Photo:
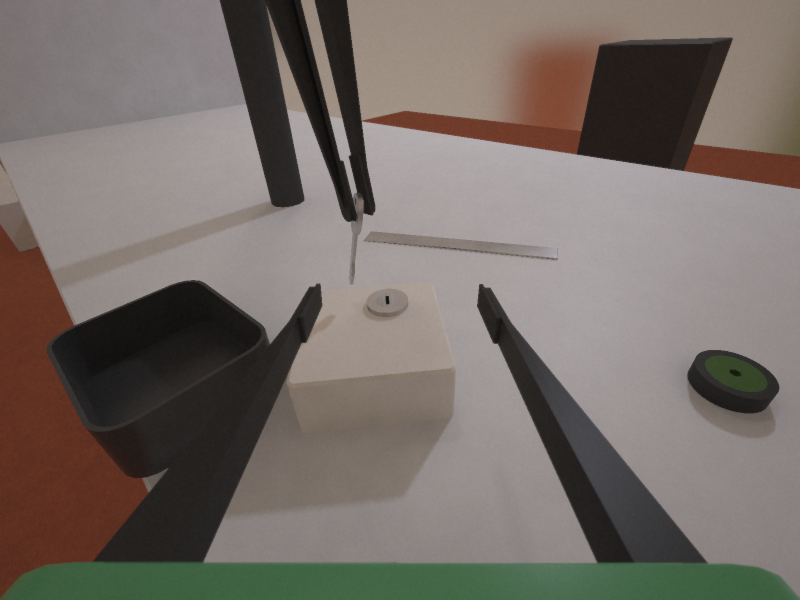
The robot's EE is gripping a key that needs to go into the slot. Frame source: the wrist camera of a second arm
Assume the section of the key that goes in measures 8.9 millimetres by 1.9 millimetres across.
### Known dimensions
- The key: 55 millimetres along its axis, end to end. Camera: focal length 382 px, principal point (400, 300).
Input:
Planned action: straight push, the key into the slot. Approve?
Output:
No. Swing the key's top 12° left and 13° to the near side, pivoting on its bottom. Turn it 10° clockwise, as seen from its top. Move the key 21 mm right and 7 mm to the near side. Then guide it straight in.

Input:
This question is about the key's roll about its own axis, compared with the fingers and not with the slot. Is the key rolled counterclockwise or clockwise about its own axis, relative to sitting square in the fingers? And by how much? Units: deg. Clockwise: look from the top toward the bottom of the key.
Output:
Hard to tell from this view: probably between 40° clockwise and 11° clockwise. A closer look or another angle would help.
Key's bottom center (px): (351, 283)
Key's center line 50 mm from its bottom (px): (357, 202)
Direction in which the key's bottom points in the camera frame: [-0.12, 0.93, 0.36]
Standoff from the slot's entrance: 10 mm
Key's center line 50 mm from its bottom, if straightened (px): (340, 207)
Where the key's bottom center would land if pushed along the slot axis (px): (353, 297)
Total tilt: 17°
